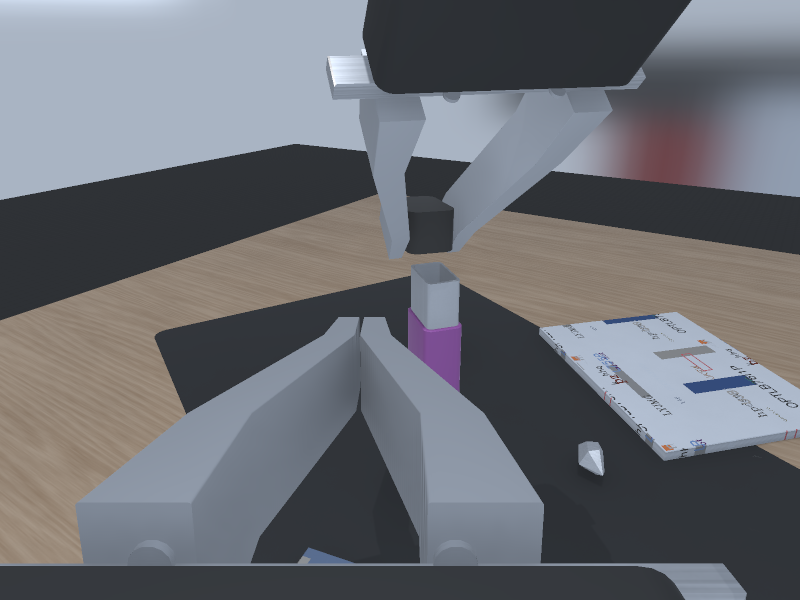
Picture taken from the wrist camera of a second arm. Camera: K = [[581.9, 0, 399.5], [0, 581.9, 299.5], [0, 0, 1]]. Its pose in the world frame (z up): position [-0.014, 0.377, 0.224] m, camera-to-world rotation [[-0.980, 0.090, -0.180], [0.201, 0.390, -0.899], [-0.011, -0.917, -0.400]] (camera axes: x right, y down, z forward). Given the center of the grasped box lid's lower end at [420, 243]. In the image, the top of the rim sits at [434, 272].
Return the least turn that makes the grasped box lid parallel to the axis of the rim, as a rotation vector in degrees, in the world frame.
[-2, 1, 0]
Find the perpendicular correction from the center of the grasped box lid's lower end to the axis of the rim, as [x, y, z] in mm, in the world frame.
[-6.8, -1.0, 0.0]
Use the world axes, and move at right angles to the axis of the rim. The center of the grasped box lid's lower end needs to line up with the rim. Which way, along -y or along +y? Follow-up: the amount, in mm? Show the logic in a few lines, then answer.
Move right ≈ 6.4 mm, along [-0.97, 0.25, 0.00]
Move to the far side ≈ 2.6 mm, along [-0.25, -0.97, 0.00]
y: 6.4 × 0.25 + 2.6 × -0.97 = -0.9 mm
Final answer: -y, 0.9 mm
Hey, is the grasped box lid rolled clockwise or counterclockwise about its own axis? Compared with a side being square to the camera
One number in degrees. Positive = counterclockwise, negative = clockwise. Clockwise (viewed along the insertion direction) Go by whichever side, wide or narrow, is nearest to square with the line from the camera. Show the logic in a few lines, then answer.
Across its leading end, its midline runs from [398, 245] to [442, 241]
Square to the camera, that would run from [397, 243] to [444, 243]
So it's rolled about 19° counterclockwise
Final answer: 19
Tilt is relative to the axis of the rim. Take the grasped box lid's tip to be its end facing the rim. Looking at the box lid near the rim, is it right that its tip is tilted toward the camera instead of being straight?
Yes
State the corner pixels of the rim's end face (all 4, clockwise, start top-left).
[409, 265], [440, 261], [461, 280], [428, 284]
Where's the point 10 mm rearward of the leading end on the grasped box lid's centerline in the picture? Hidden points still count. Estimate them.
[421, 221]
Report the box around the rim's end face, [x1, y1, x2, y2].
[409, 261, 461, 284]
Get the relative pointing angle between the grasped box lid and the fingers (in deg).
46°
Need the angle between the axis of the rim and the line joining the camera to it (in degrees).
69°
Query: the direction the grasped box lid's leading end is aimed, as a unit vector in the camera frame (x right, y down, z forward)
[-0.01, 0.93, 0.36]
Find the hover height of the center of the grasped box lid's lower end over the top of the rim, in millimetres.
15.0 mm
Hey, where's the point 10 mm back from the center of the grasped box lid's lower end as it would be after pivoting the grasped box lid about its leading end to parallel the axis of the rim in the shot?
[420, 222]
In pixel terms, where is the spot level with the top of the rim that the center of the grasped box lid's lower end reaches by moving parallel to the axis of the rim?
[420, 274]
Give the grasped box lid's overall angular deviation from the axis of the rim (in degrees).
2°
